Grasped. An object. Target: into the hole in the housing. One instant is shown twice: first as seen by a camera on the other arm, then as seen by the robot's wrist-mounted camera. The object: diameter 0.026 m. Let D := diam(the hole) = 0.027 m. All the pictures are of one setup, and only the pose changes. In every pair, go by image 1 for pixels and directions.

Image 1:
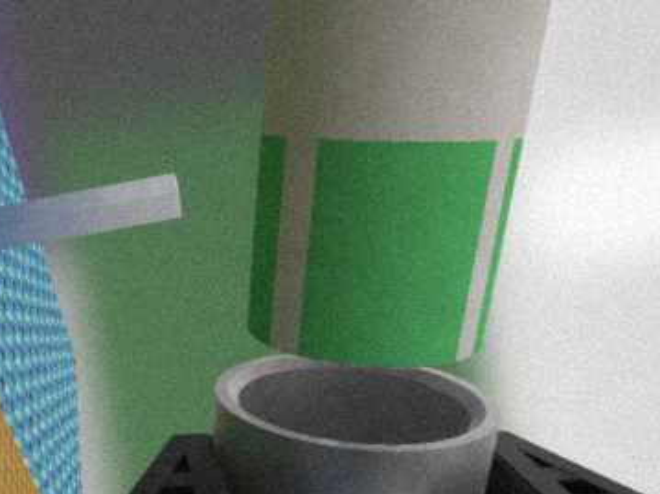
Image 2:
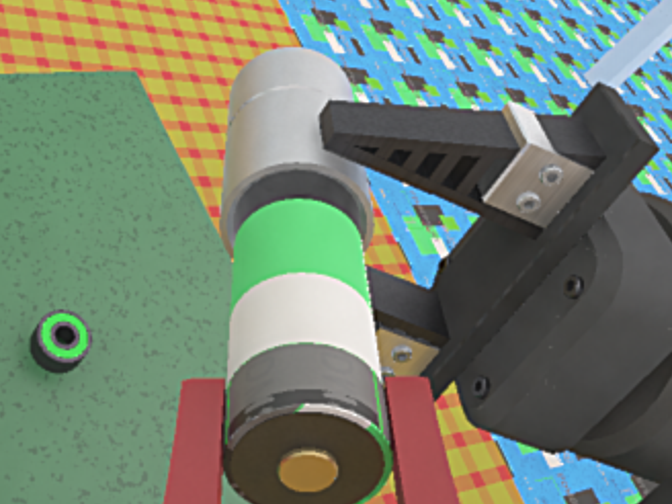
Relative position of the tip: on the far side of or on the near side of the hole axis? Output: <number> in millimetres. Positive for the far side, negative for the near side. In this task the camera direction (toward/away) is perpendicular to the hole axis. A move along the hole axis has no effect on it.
0

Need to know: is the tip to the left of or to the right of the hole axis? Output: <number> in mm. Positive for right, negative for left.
0

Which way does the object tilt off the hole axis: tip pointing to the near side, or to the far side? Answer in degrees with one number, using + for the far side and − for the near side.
0

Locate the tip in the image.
(360, 334)

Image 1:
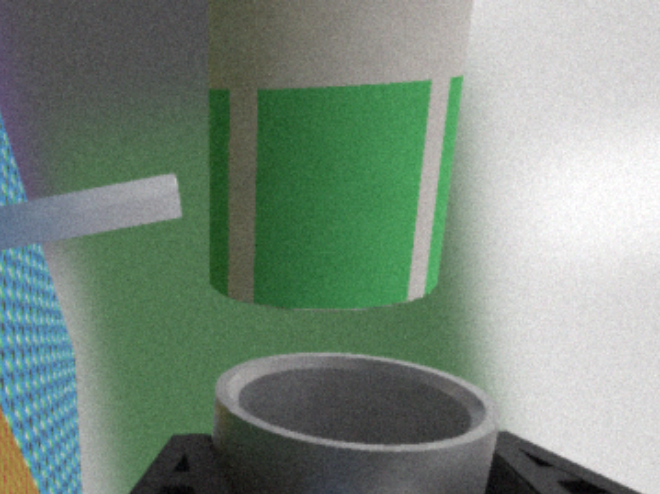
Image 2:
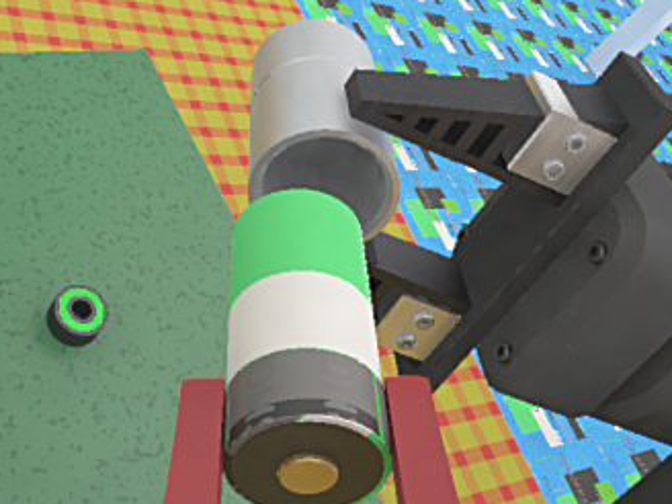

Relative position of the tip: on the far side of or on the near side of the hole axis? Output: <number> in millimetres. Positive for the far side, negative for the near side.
3

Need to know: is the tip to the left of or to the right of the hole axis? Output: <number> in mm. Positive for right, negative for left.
-5

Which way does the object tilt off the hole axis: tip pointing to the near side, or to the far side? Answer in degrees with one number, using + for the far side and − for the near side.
3

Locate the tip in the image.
(319, 280)

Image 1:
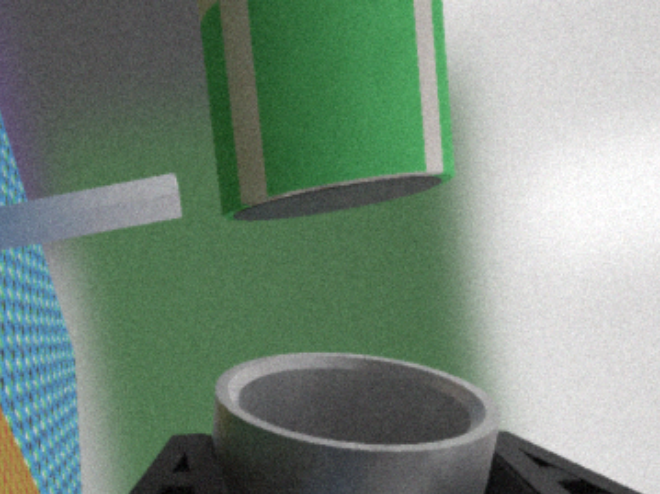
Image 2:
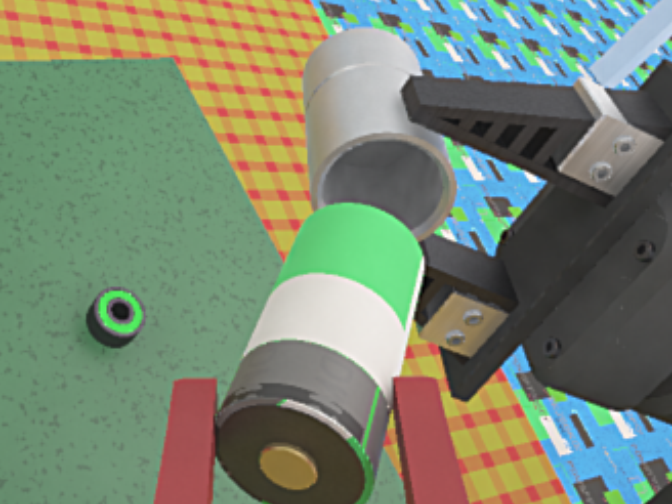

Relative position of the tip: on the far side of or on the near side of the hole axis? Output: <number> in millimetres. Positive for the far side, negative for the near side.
6

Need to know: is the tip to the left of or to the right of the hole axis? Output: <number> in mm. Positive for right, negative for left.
-5

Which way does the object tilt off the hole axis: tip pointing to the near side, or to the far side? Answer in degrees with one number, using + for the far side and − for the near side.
-13

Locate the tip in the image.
(334, 201)

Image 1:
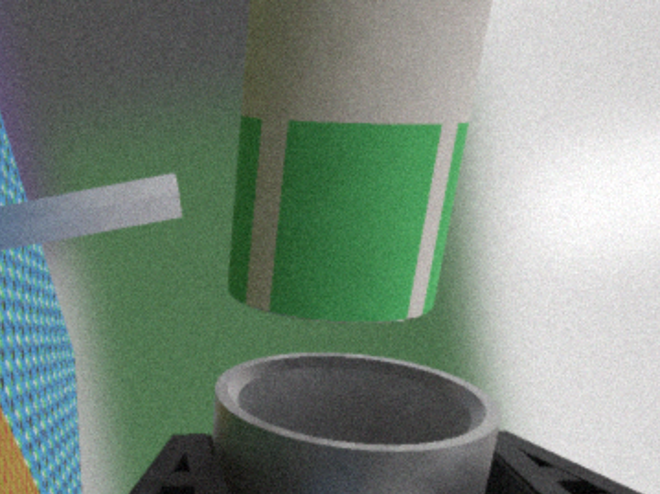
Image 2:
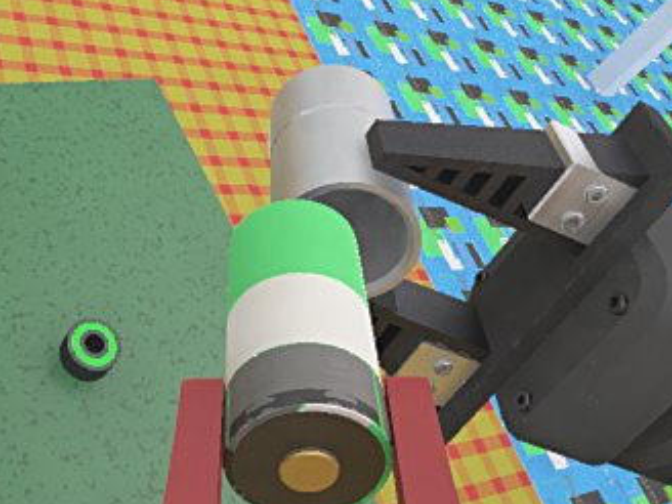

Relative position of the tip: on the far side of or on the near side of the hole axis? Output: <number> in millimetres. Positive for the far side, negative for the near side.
12

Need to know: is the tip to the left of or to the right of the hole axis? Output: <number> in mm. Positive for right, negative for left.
-4

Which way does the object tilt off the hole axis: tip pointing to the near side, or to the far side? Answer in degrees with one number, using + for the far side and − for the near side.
1

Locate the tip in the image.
(327, 296)

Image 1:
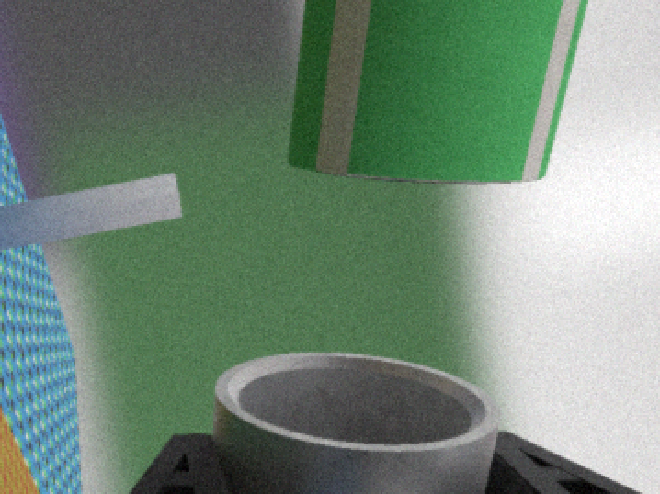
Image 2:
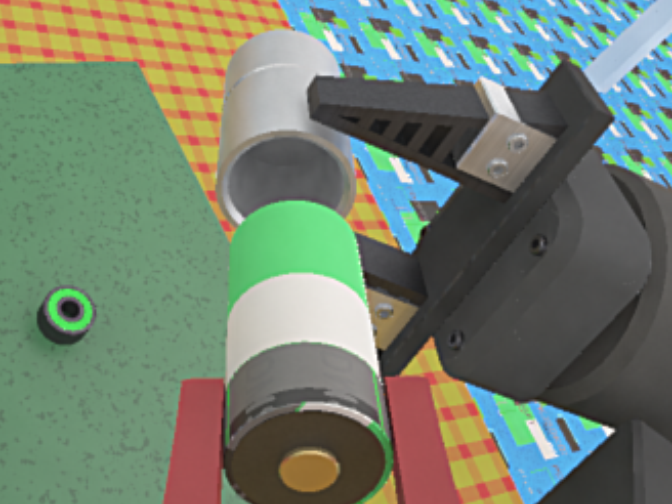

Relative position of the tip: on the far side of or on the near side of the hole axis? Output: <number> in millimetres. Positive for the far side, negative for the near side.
2

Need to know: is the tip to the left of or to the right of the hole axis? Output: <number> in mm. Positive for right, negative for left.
3

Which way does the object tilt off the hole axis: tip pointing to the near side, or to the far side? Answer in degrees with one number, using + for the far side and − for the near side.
0

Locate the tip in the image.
(410, 170)
